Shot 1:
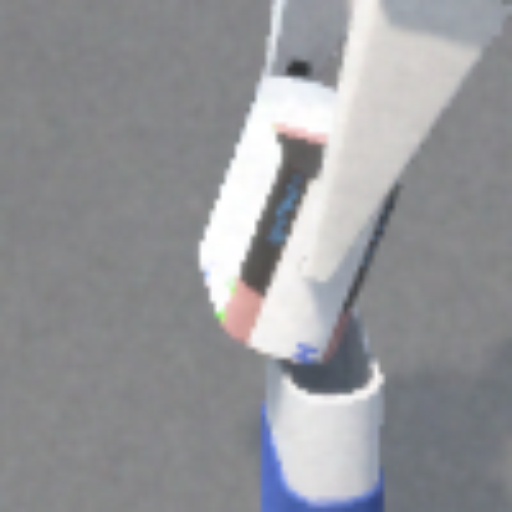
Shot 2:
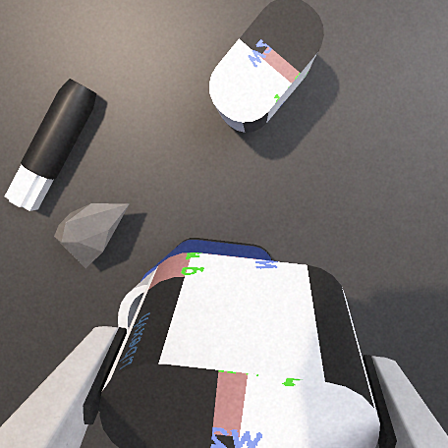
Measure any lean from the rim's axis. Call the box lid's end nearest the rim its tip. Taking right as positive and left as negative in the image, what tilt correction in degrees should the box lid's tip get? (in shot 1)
20°
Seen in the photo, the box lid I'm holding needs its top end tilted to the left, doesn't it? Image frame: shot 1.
Yes
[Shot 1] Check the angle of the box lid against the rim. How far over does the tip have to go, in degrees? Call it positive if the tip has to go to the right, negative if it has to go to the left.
+20°
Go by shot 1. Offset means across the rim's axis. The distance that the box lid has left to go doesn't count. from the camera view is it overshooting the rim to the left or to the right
to the left
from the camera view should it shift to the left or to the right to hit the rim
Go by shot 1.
to the right
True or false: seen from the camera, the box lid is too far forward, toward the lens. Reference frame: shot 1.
False
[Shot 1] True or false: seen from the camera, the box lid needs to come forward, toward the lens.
True
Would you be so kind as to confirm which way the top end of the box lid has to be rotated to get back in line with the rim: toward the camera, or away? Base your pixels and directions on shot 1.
Toward
